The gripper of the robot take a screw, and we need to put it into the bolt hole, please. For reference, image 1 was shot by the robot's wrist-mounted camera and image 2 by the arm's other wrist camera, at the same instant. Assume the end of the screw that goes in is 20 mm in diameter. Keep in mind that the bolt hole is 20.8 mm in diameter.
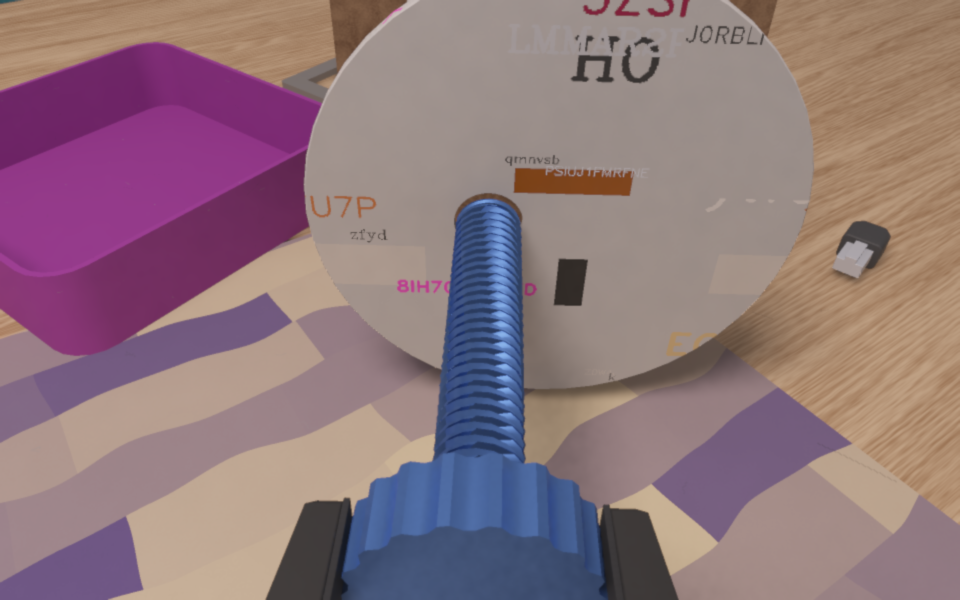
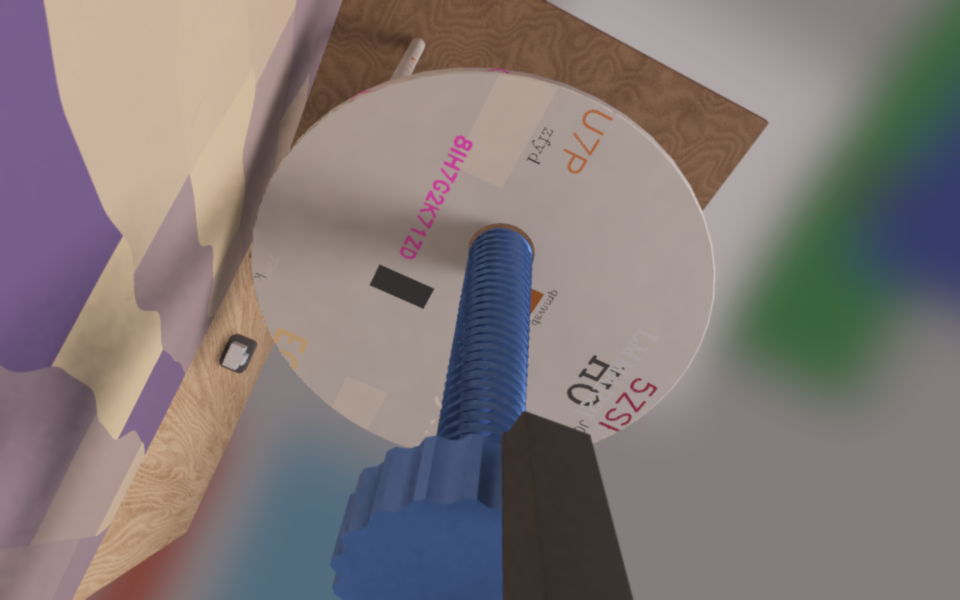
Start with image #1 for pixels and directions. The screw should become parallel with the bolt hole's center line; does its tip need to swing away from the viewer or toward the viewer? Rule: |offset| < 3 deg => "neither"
neither

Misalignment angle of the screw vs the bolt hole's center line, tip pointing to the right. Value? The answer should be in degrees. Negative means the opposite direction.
1
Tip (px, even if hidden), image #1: (488, 224)
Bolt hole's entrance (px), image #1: (488, 222)
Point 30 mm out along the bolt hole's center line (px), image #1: (487, 285)
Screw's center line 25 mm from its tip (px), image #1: (486, 276)
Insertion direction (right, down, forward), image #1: [0.02, -0.65, 0.76]
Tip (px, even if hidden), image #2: (500, 254)
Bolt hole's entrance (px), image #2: (501, 252)
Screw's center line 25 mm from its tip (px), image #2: (495, 299)
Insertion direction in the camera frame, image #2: [0.08, -0.57, 0.82]
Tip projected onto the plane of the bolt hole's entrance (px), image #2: (501, 252)
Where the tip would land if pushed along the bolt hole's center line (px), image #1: (488, 222)
